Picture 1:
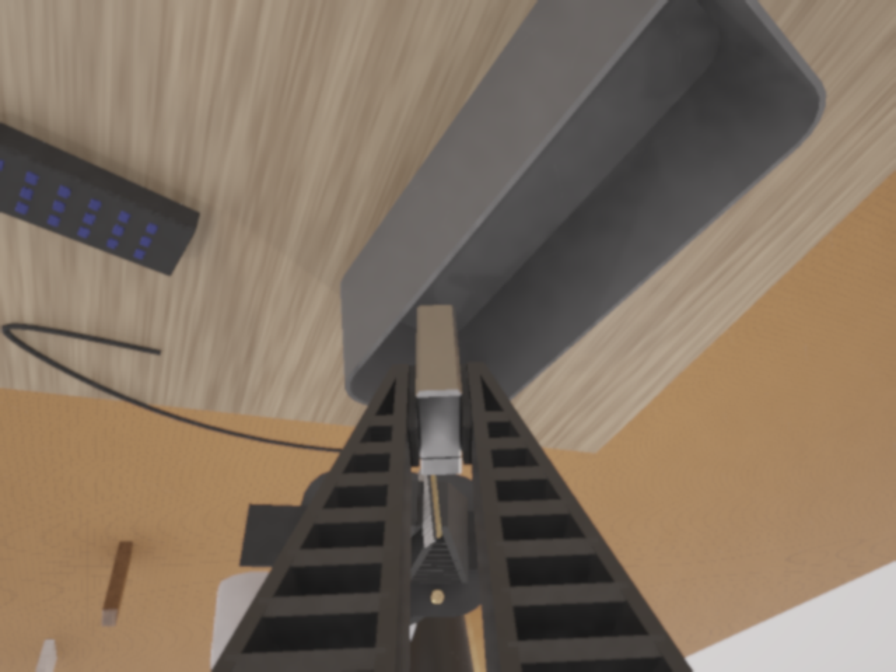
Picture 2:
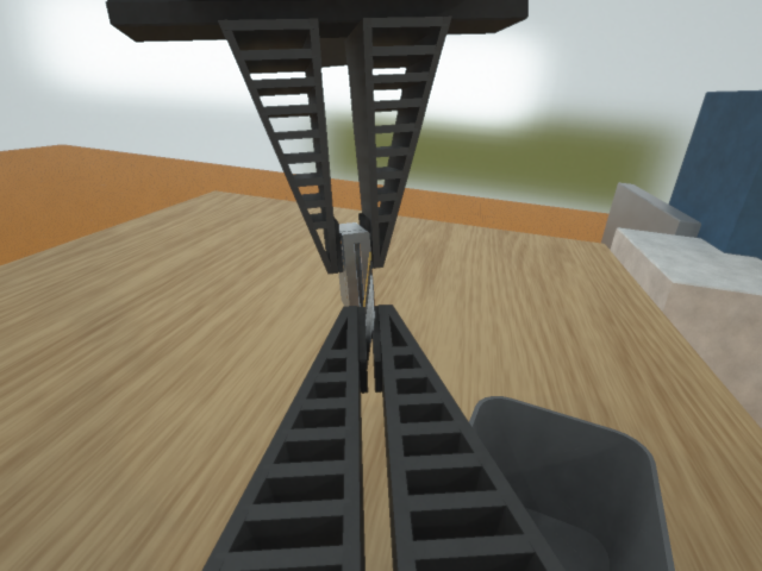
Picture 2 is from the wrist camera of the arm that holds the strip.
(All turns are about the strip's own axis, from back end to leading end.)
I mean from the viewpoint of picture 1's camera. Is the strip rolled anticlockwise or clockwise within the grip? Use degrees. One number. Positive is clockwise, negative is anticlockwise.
-7
